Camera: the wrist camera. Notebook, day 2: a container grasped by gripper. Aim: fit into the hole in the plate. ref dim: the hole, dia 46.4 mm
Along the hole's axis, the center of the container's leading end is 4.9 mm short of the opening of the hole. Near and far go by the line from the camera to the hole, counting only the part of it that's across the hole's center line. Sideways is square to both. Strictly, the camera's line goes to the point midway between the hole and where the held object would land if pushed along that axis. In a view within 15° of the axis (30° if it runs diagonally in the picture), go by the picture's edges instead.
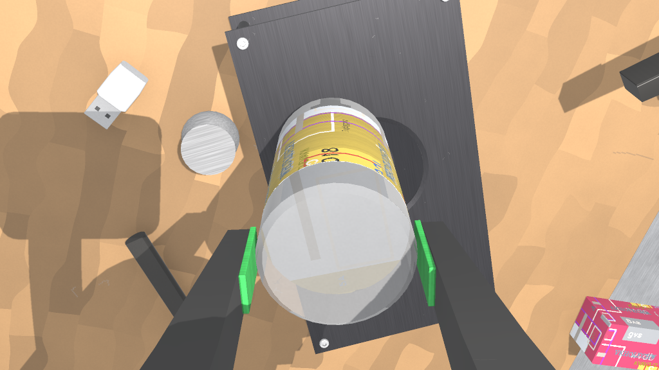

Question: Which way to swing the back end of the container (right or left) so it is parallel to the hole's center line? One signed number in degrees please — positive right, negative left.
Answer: 5

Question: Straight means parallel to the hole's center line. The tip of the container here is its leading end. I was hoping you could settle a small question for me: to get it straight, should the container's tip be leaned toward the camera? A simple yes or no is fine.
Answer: Yes

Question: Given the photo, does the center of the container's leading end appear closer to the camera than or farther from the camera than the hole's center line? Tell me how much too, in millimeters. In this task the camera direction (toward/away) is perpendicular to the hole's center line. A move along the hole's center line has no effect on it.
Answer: closer, 18.9 mm

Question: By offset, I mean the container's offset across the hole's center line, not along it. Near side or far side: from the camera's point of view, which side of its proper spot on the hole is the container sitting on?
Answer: Near side

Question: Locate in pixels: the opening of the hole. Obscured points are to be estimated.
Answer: [371, 173]

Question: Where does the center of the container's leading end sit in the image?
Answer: [332, 149]

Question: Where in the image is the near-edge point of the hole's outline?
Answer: [352, 126]

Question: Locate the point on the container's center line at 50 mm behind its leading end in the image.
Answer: [334, 199]

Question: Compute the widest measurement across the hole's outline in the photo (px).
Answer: 108 px

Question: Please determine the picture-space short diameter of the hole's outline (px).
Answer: 98 px

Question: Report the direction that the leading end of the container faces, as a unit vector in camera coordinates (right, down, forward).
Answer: [-0.01, -0.38, 0.92]

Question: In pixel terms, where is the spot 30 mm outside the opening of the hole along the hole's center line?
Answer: [385, 202]
